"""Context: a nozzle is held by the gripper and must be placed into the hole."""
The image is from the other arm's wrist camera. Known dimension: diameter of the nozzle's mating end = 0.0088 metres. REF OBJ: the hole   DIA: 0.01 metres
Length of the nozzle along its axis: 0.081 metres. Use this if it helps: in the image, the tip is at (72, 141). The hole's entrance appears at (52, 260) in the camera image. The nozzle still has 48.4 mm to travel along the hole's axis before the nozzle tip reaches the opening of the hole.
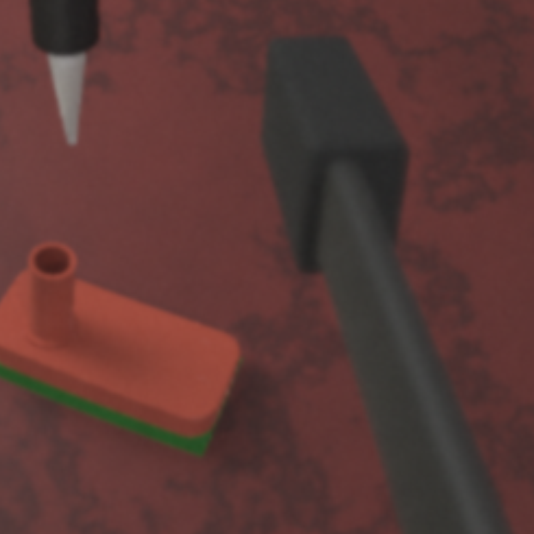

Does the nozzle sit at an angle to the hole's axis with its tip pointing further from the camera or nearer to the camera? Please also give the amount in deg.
nearer, 4°

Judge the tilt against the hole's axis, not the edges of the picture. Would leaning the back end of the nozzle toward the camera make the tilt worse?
No

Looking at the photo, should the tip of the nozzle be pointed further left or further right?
It should be pointed further left.

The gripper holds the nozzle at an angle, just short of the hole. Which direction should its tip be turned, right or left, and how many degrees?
Left, 5 degrees

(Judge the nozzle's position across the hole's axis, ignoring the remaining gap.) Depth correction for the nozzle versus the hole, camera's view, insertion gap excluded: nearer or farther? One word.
farther

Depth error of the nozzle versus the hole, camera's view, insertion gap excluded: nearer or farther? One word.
nearer

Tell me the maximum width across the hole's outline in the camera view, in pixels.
38 px

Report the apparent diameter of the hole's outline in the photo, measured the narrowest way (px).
29 px

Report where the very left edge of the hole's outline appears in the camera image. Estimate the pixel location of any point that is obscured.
(33, 259)

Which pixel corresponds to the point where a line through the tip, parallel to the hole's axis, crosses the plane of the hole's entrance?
(65, 273)

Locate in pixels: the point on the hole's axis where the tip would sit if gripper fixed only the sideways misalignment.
(56, 128)
